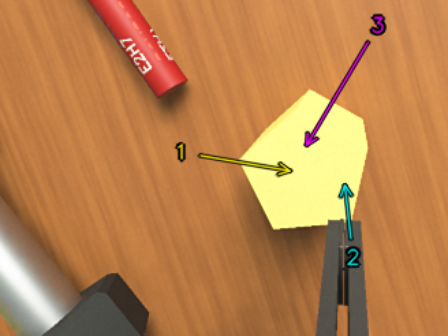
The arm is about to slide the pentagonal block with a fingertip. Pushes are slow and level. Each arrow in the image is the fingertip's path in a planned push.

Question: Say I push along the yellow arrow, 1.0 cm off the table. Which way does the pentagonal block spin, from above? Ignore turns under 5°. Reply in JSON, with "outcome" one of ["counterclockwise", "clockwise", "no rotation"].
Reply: {"outcome": "counterclockwise"}

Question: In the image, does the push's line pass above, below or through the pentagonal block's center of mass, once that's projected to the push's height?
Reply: Below it

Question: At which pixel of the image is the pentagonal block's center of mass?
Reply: (311, 154)

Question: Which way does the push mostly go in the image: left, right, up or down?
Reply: right
